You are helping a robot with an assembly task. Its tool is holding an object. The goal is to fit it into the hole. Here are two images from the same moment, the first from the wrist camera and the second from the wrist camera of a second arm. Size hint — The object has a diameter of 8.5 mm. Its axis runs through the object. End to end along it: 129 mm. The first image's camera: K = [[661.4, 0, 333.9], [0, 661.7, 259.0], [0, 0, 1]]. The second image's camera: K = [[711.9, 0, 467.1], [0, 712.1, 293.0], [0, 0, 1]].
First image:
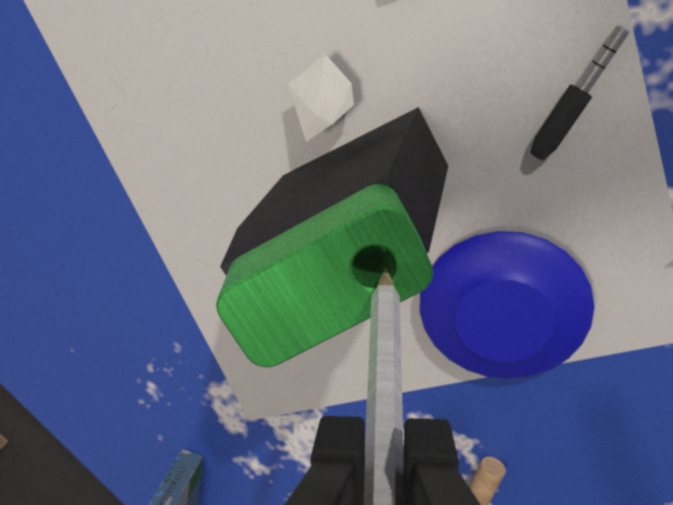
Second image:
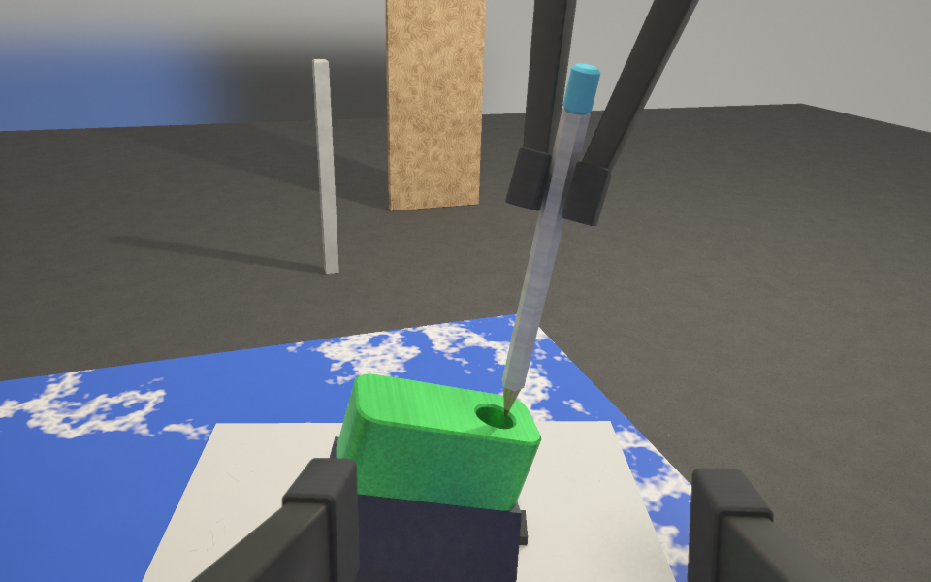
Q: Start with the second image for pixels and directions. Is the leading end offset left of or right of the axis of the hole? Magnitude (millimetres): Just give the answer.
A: Right, 3.5 mm
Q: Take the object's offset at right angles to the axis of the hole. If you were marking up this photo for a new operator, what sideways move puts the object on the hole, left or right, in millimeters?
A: Left, 3.5 mm
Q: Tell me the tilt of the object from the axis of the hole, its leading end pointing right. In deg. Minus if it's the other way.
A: +6
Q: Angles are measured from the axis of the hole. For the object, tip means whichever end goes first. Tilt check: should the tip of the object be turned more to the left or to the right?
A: left
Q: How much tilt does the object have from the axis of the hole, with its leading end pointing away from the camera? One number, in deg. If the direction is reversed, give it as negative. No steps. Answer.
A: +10
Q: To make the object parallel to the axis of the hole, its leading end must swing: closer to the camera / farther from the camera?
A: Closer
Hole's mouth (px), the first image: (374, 268)
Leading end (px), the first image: (385, 269)
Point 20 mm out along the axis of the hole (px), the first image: (378, 291)
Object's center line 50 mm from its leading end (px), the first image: (384, 371)
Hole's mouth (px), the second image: (495, 415)
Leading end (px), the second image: (505, 416)
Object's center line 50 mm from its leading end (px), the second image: (531, 302)
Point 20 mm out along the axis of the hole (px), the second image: (511, 370)
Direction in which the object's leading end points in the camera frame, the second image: [-0.15, 0.85, 0.50]
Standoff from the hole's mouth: 1.6 mm
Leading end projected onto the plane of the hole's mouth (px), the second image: (504, 419)
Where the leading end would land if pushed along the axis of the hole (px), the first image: (385, 268)
